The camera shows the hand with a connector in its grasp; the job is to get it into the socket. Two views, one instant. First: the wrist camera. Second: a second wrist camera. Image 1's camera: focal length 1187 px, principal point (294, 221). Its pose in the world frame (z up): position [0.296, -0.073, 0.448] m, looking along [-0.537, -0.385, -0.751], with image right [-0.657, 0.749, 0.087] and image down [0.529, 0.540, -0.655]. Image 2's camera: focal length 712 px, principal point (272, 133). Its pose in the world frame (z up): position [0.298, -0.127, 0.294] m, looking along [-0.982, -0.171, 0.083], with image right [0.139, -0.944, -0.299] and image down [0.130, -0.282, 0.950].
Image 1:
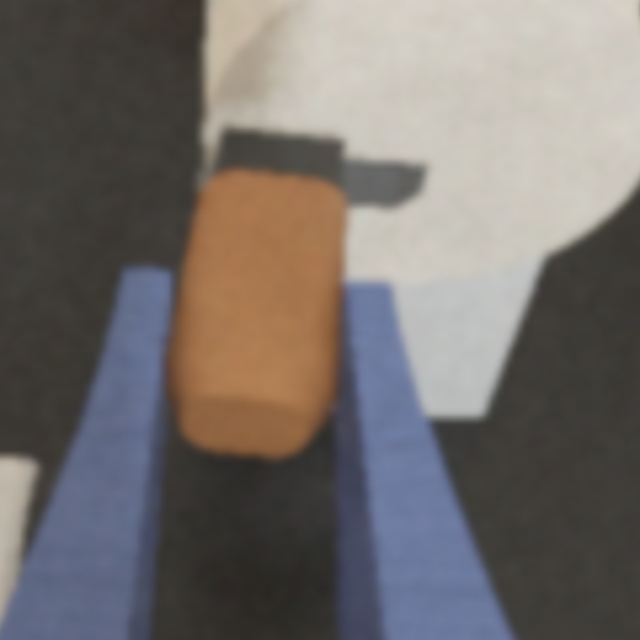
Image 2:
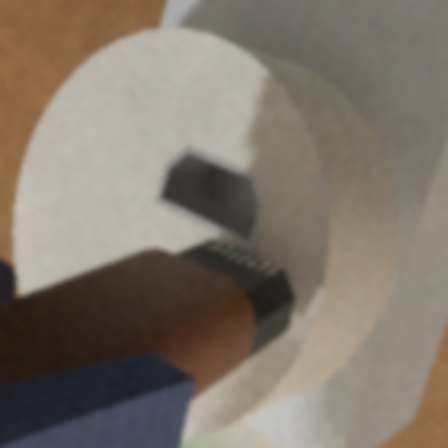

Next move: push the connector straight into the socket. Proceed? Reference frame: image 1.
Not yet. Tilt the connector's tail end 4° to the right and 10° further from the camera, pivoting on its tip. Shift the connector 11.2 mm to the right and 10.3 mm further from the camera. Then slide it straight in.

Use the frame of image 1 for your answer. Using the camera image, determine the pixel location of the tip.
(282, 154)

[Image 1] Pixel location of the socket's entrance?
(357, 183)

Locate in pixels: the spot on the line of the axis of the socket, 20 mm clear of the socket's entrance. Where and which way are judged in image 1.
(362, 285)

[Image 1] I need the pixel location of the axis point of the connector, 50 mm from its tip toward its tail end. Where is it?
(246, 409)

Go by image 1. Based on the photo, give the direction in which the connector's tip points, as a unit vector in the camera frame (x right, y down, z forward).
[0.07, -0.62, 0.78]

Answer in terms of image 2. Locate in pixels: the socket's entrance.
(210, 192)

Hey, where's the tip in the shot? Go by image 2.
(242, 278)

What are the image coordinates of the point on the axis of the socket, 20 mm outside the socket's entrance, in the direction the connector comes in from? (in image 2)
(122, 189)

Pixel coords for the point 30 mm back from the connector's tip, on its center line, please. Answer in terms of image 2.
(98, 355)

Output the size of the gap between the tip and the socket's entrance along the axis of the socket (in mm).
3.5 mm

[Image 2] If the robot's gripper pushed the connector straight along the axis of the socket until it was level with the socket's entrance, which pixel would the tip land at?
(255, 276)

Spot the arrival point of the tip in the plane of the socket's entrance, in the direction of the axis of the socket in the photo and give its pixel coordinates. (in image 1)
(282, 137)
